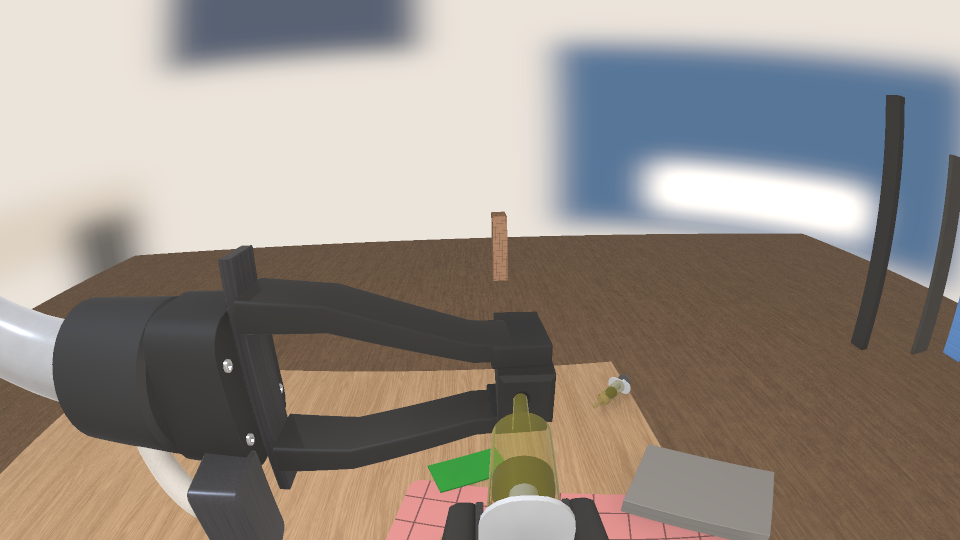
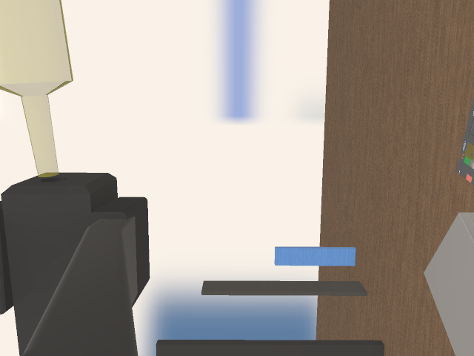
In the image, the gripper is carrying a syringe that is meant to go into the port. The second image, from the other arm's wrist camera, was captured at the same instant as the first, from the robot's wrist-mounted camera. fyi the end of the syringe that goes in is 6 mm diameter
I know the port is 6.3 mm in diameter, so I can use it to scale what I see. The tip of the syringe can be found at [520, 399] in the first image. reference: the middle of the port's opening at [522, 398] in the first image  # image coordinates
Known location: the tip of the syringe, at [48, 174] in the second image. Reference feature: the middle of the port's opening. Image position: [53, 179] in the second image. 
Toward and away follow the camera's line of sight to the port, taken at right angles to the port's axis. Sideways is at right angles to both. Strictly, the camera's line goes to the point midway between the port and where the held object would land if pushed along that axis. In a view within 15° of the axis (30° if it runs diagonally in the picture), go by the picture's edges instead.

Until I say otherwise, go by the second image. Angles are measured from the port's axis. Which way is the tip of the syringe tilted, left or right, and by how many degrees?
Right, 4 degrees

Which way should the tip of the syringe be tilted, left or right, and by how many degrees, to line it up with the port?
Left, 4 degrees

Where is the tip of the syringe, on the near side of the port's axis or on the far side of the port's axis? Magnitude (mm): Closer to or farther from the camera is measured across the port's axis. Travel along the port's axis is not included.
Near side, 0.3 mm

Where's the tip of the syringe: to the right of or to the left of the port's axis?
Left

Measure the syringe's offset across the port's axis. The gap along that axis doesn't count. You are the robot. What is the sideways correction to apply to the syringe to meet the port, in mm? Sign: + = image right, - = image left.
+1.1 mm

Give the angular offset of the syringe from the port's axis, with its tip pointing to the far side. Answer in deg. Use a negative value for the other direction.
2

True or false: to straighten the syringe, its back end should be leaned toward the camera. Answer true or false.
false
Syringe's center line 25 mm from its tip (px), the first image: [521, 441]
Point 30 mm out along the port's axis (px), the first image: [530, 453]
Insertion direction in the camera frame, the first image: [0.00, -0.30, 0.95]
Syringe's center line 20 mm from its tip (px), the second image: [34, 94]
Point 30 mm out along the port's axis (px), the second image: [42, 58]
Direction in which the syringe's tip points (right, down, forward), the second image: [0.05, 0.97, 0.25]
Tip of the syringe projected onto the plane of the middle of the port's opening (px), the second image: [49, 180]
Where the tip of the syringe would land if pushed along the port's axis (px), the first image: [520, 396]

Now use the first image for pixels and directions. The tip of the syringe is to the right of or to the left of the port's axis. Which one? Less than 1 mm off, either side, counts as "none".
none
